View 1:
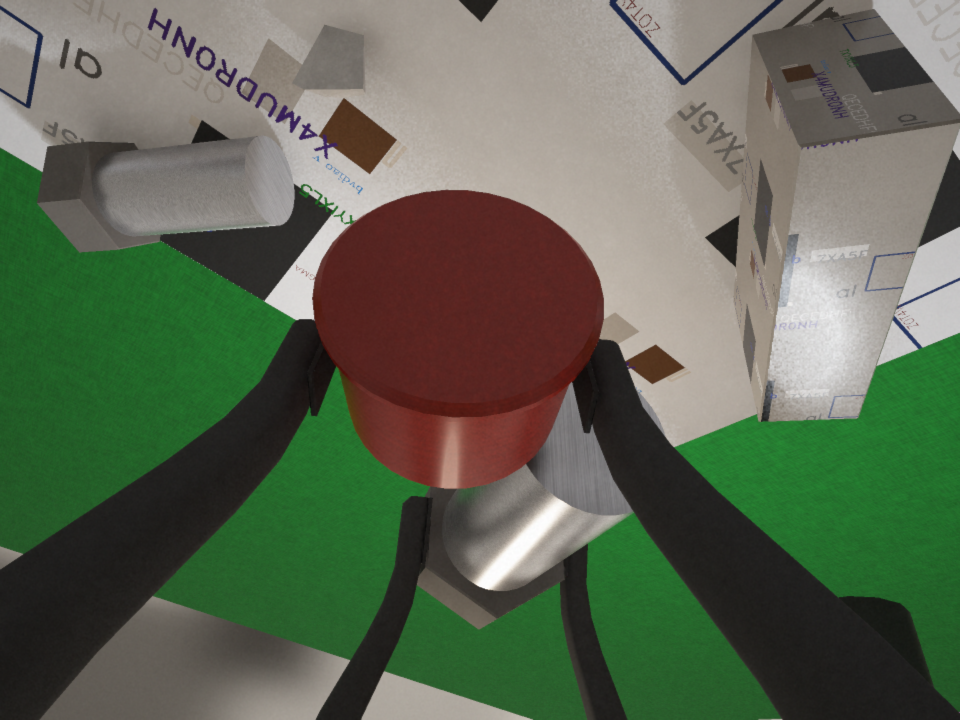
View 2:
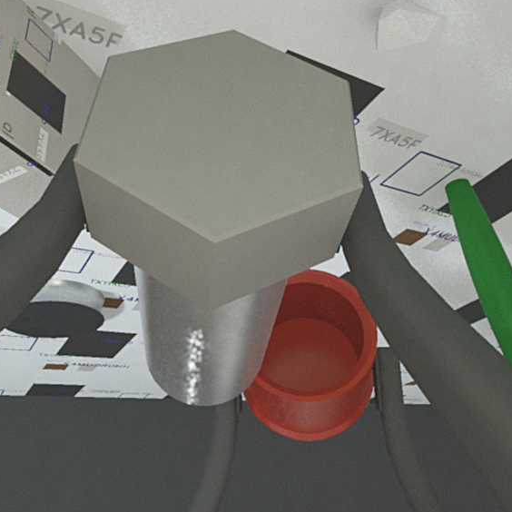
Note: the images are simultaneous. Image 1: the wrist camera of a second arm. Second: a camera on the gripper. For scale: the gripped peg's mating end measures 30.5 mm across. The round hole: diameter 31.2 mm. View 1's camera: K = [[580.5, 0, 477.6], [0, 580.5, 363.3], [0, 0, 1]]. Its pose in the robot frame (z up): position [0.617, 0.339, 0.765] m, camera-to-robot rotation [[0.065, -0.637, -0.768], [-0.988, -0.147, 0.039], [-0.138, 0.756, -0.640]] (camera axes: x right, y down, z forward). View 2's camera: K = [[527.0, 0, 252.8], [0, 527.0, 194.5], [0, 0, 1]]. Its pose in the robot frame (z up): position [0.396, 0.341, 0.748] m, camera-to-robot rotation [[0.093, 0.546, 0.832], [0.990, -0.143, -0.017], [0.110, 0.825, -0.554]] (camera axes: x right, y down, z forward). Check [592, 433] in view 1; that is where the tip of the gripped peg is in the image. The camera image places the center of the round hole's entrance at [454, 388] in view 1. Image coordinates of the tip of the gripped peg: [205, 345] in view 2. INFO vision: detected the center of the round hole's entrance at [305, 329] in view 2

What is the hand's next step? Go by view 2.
Swing the gripped peg's tail end 11° left and 2° to the far side, pivoting on its tip. Shift the gripped peg 26.4 mm right and 0.6 mm to the far side. Then push it straight in.
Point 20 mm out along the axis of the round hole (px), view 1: [450, 437]
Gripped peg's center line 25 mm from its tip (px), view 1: [544, 482]
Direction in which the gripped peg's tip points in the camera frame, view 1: [0.26, -0.53, -0.81]
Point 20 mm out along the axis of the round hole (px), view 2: [304, 292]
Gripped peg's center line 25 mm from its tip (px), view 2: [209, 298]
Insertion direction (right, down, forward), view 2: [0.09, 0.64, 0.76]
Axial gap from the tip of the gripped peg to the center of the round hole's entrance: 3.7 mm
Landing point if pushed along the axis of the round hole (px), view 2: [207, 351]
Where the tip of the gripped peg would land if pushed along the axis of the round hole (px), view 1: [597, 424]
